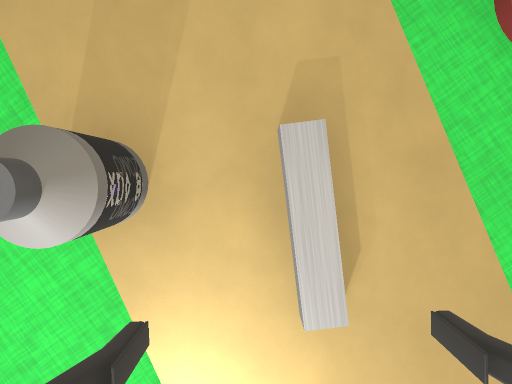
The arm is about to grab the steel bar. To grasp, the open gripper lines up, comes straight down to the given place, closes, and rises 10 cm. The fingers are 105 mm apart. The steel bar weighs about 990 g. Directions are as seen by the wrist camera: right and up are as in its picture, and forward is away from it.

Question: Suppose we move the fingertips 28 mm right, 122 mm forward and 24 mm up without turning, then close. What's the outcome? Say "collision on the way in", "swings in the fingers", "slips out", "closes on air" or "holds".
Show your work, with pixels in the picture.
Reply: Open fingertips: (238, 233) and (390, 227)
Their height above the table: 22 mm
Way in: clear.
The fingers overlap it by 8 mm from their tips.
Width at the pads: 30 mm
Once gripped, the pads press on it about 5° from head-on.
Weight: about 990 g
Center of mass: (311, 223), 4 mm horizontally from the middle of where it's gripped
The pads can hold that.
Answer: holds

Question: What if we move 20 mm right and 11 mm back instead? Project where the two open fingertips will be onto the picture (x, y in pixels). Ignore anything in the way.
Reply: (197, 344) and (503, 334)

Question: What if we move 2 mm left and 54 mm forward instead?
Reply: (173, 294) and (378, 286)
